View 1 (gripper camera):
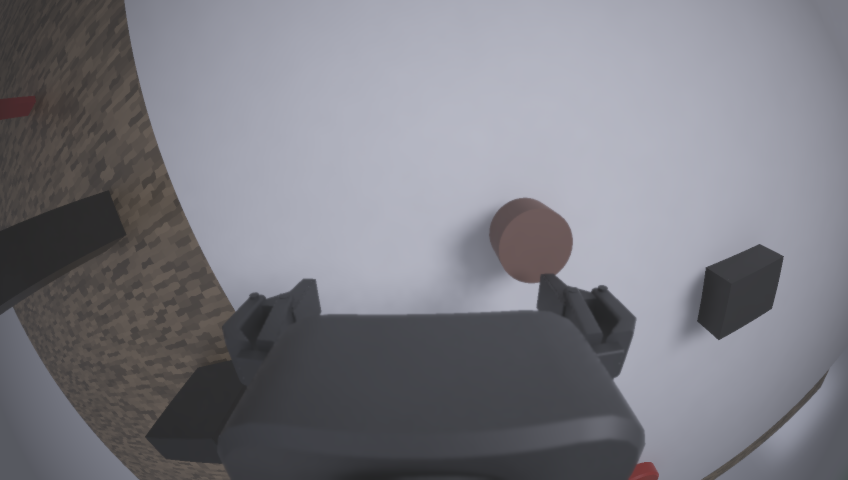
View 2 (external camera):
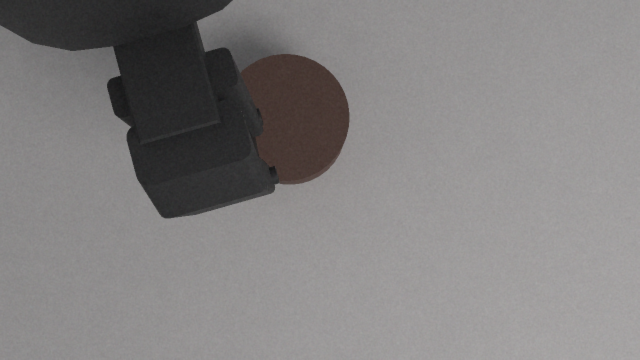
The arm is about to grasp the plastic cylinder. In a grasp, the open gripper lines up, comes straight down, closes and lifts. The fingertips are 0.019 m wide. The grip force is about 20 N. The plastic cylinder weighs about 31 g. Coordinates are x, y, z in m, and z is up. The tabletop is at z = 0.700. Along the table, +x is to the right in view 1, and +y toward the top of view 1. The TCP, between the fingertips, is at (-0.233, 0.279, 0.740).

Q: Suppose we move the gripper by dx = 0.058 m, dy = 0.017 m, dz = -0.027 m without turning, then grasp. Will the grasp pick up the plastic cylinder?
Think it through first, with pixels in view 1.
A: Open fingertips: (436, 244) and (616, 240)
Their height above the table: 0.013 m
Way in: clear.
The fingers overlap it by 0.014 m from their tips.
Width at the pads: 0.040 m
Once gripped, the pads press on it head-on.
Weight: about 31 g
Center of mass: (529, 239), 0.002 m horizontally from the middle of where it's gripped
The pads can hold that.
Answer: Yes
